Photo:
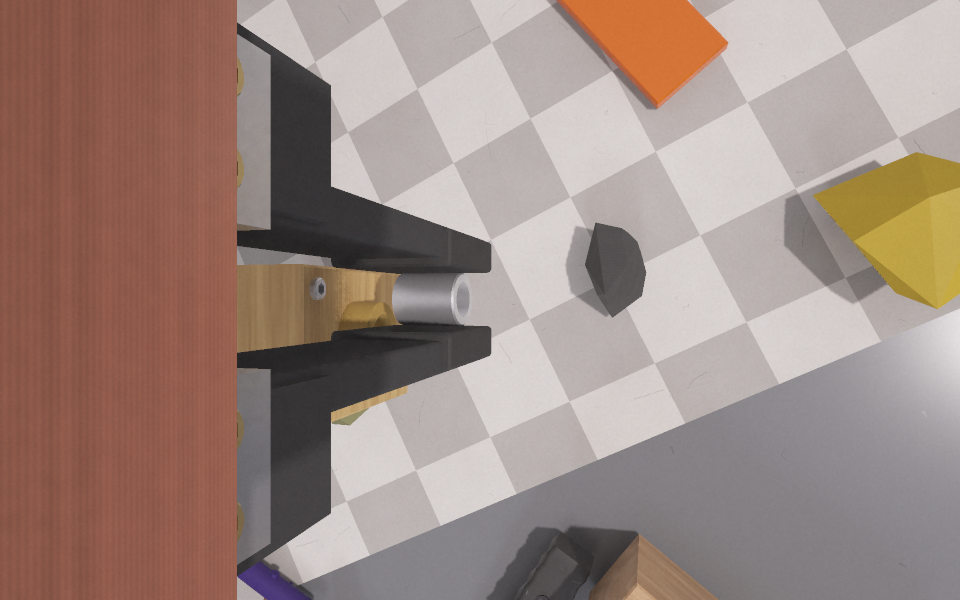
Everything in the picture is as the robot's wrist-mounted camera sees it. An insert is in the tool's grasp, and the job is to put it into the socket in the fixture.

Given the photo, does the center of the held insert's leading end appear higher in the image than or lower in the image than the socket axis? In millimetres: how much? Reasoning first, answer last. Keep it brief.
Leading end at x=404, y=299, socket at x=383, y=338
Gap along the axis ≈ 8.2 mm
Pushed straight in, it lands at x=373, y=299
Its miss has a component of 39.7 px toward the top of the picture
Scale that way ≈ 3.94 px/mm
Offset = 39.7 / 3.94 = 10.1 mm
Answer: higher, 10.1 mm
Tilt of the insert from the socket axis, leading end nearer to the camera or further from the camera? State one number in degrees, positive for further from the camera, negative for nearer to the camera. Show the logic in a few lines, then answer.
If it were straight, the insert would be seen about 68° from end-on
It's seen about 63° from end-on
Its rear end leans 68 - 63 = 5° nearer to the camera, so its leading end points further from the camera
Answer: 5
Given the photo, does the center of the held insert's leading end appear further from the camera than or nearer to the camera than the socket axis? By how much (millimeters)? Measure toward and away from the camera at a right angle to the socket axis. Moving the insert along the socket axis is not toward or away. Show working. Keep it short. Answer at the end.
Leading end at x=404, y=299, socket at x=383, y=338
Gap along the axis ≈ 8.2 mm
Pushed straight in, it lands at x=373, y=299
Its miss has a component of 10.2 px nearer to the camera
Scale that way ≈ 1.63 px/mm
Offset = 10.2 / 1.63 = 6.3 mm
Answer: nearer, 6.3 mm
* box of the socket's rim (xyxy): [372, 314, 392, 363]
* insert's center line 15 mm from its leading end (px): x=460, y=299
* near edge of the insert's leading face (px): x=392, y=298
